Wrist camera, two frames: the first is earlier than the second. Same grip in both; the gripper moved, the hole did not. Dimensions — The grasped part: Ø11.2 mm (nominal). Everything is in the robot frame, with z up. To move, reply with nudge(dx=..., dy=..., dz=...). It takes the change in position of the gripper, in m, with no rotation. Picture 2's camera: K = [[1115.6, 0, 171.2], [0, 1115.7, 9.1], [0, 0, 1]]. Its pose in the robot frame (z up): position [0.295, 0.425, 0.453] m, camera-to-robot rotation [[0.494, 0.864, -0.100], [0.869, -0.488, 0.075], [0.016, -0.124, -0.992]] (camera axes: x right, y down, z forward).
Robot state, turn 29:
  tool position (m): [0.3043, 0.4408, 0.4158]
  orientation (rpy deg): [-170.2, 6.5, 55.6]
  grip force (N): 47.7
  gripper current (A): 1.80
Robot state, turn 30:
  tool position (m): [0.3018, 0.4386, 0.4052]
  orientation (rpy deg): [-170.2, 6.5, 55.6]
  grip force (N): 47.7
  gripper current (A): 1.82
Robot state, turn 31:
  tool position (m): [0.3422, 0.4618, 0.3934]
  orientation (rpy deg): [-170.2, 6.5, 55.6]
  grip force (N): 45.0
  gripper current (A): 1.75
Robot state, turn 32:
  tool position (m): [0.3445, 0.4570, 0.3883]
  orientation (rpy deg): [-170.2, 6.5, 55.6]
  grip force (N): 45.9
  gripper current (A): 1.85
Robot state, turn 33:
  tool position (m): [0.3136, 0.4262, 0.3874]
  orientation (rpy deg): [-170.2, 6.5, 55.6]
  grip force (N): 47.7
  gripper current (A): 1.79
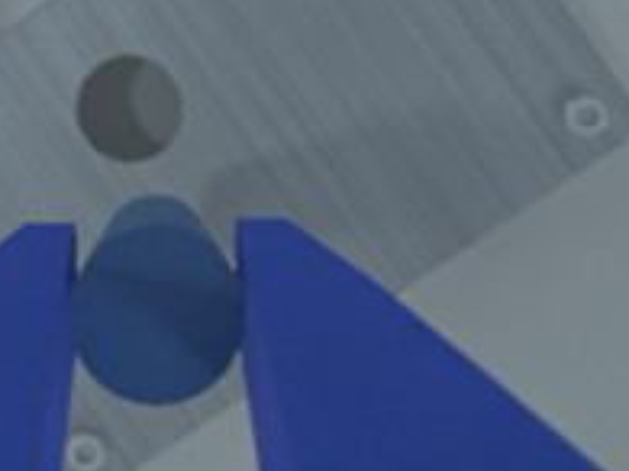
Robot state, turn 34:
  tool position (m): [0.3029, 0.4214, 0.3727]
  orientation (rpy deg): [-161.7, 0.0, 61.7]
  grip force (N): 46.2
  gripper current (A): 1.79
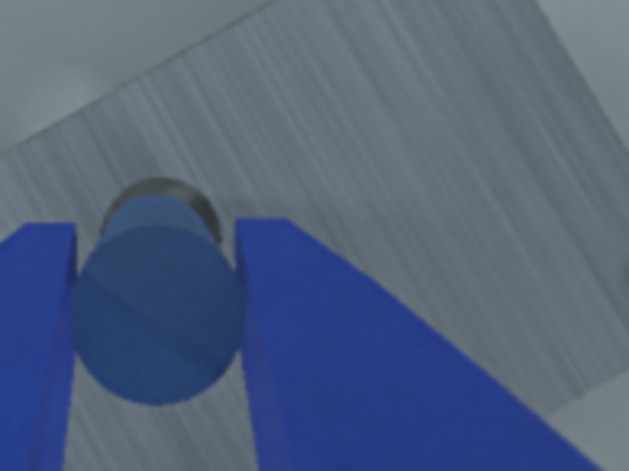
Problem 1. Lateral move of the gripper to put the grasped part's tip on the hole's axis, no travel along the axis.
nudge(dx=-0.0003, dy=0.0008, dz=0.0000)

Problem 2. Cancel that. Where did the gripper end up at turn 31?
[0.3422, 0.4618, 0.3934]

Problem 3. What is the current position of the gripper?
[0.3029, 0.4214, 0.3727]
